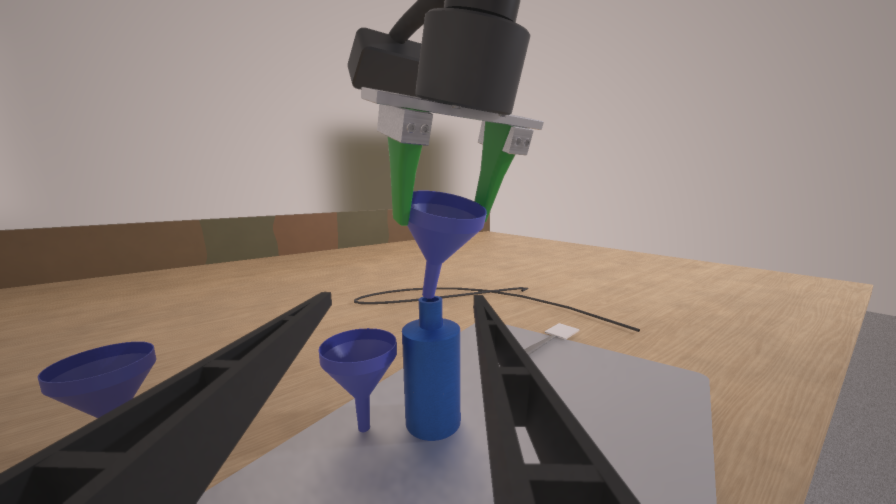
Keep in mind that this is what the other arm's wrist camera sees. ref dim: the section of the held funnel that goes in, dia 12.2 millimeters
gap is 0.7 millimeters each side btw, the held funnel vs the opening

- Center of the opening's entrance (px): (430, 299)
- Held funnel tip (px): (428, 295)
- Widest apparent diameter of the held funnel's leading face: 12 px
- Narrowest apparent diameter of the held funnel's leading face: 7 px
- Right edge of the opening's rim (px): (439, 299)
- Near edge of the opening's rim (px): (430, 302)
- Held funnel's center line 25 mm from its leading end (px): (433, 267)
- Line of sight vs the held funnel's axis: 58°
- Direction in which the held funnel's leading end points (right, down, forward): [-0.18, 0.89, 0.41]
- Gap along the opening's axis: 4.0 mm
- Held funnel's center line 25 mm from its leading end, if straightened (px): (427, 264)
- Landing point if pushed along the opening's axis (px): (428, 299)

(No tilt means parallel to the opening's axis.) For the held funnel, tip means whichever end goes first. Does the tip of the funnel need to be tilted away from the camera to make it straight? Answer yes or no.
no

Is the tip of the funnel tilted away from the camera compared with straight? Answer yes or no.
yes

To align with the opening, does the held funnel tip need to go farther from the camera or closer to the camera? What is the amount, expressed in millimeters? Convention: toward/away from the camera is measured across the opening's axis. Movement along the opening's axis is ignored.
Unclear from this view: somewhere between 7.0 mm closer and 4.0 mm farther. A closer look or another angle would help.

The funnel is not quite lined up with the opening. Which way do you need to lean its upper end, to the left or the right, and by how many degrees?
To the left, 10°

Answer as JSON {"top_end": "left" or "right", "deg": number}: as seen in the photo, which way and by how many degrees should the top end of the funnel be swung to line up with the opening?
{"top_end": "left", "deg": 10}
